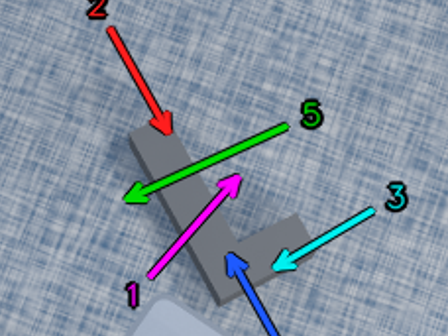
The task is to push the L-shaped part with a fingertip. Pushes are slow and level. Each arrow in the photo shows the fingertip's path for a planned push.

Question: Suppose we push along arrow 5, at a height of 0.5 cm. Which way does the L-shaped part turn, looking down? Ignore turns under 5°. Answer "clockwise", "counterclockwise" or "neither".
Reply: counterclockwise
